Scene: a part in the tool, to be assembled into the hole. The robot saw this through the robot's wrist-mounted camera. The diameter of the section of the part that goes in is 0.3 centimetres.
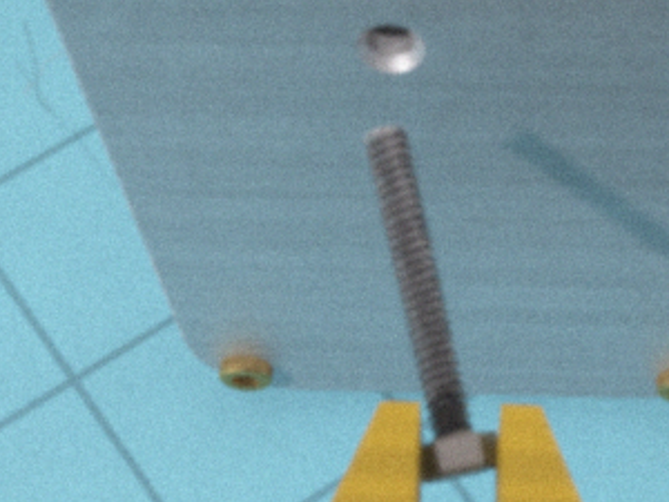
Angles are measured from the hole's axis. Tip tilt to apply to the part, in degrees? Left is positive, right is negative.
-15°

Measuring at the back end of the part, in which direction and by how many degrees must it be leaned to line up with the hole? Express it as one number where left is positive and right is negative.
+15°

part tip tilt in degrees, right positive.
-15

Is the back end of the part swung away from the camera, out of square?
Yes

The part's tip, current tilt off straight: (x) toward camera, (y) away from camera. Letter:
x
